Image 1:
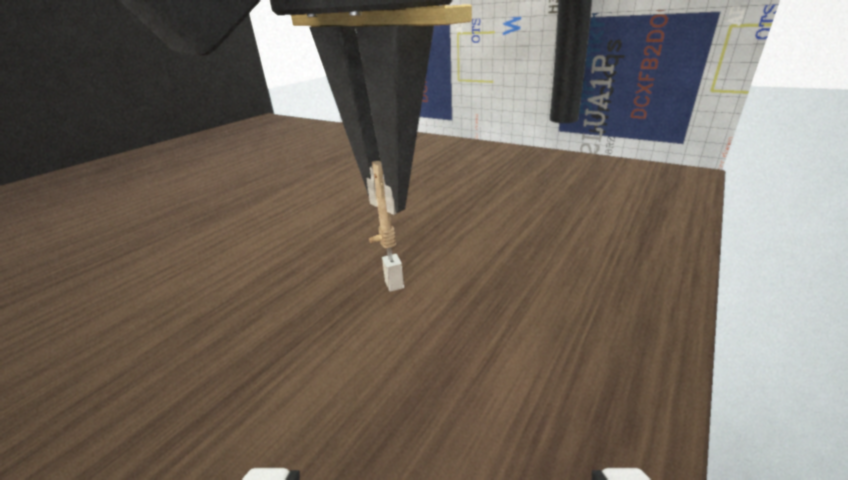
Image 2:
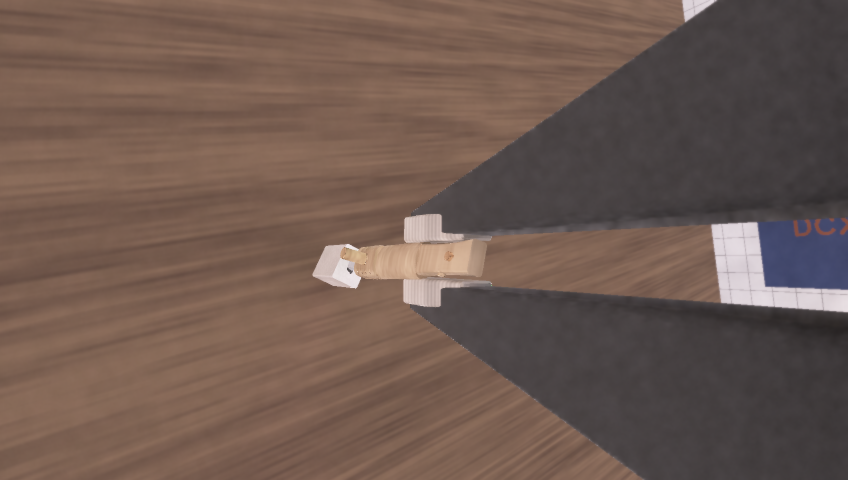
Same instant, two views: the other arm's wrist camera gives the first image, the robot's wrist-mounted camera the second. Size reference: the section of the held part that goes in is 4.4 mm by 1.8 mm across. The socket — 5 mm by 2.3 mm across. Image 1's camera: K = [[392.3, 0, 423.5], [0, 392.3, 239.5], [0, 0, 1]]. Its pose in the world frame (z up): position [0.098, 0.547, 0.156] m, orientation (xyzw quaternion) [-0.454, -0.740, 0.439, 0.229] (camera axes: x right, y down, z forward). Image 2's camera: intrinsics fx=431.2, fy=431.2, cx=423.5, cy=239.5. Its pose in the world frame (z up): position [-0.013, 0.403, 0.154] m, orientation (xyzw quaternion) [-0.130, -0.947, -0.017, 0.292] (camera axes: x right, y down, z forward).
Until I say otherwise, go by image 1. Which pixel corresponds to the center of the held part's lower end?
[390, 259]
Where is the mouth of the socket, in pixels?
[391, 260]
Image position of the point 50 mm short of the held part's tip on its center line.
[380, 186]
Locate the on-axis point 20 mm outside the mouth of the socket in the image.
[388, 233]
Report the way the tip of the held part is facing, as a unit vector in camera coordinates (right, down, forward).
[0.07, 0.87, 0.49]
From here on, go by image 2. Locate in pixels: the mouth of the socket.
[351, 266]
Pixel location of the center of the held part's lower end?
[350, 263]
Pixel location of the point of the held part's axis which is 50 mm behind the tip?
[439, 259]
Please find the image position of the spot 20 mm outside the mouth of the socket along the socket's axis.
[379, 266]
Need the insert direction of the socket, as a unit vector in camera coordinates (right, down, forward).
[-0.56, 0.04, 0.83]
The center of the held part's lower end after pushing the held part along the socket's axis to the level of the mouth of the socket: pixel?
[350, 263]
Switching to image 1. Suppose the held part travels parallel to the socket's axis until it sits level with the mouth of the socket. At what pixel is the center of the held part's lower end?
[390, 260]
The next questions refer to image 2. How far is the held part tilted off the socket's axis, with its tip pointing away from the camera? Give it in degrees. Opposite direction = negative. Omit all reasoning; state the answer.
-0.5
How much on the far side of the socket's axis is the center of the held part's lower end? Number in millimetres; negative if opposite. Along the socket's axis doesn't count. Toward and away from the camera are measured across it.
-0.4
